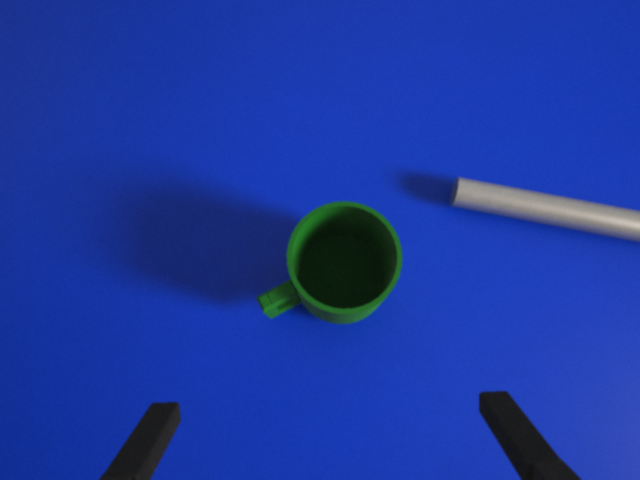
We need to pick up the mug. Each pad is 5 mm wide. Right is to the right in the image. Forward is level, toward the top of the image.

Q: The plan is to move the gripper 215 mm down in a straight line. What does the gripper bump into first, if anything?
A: Nothing
